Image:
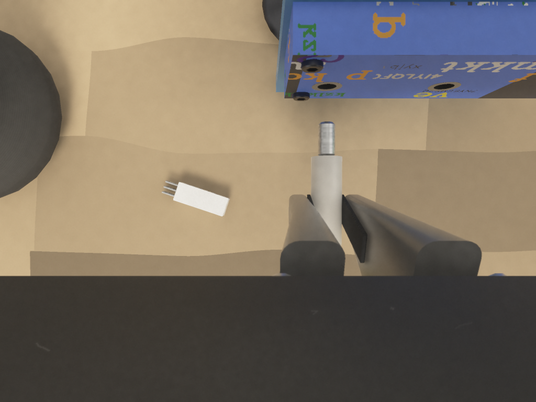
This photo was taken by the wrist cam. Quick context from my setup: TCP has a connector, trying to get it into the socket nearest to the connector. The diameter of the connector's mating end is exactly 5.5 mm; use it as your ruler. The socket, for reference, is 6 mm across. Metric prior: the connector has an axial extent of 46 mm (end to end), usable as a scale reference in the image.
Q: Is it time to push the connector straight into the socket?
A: Yes. It's lined up and straight, so slide it straight in.
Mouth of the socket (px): (326, 86)
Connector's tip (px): (326, 122)
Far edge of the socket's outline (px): (326, 89)
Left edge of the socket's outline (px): (317, 87)
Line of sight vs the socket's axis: 73.7 degrees
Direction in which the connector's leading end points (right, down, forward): [0.00, -1.00, -0.02]
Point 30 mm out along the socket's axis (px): (326, 180)
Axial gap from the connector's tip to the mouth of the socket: 11 mm
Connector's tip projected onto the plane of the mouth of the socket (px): (326, 86)
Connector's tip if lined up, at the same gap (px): (326, 122)
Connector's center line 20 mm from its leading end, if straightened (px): (326, 185)
